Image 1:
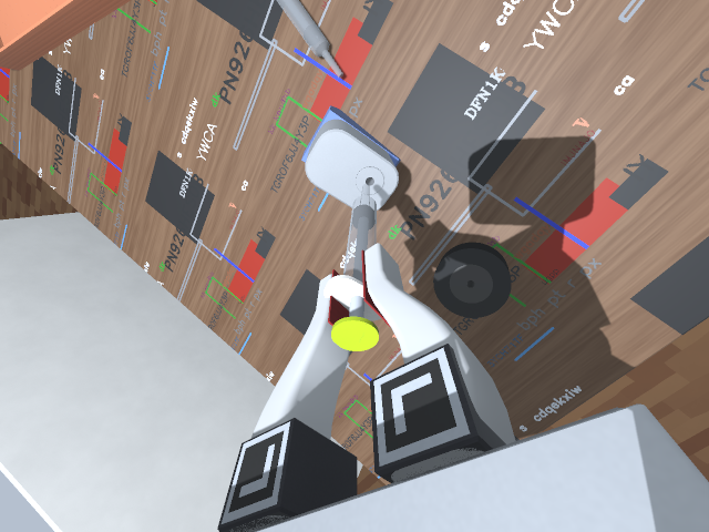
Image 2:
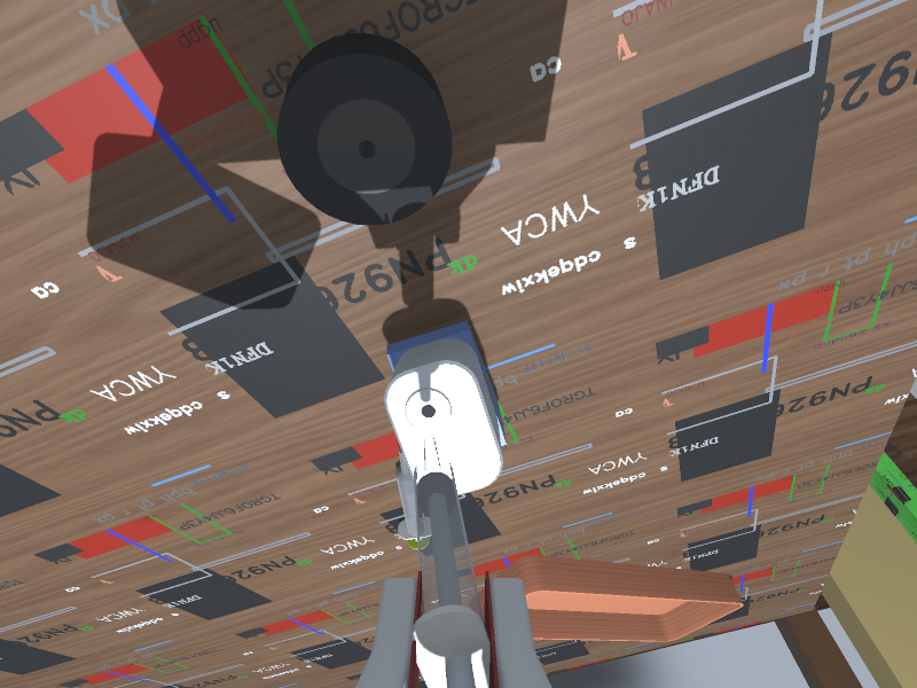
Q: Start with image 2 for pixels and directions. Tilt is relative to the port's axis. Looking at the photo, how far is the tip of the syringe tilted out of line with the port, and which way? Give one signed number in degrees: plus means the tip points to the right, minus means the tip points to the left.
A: -7.7°

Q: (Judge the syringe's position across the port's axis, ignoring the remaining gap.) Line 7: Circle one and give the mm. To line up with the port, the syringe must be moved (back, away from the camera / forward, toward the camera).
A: Forward, toward the camera, 3.6 mm

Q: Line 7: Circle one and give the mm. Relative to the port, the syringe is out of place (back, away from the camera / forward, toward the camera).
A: Back, away from the camera, 3.6 mm

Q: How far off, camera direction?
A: 3.6 mm too far from the camera.

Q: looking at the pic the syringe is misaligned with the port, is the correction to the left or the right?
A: to the left

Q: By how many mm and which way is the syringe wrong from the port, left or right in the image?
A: 2.1 mm right
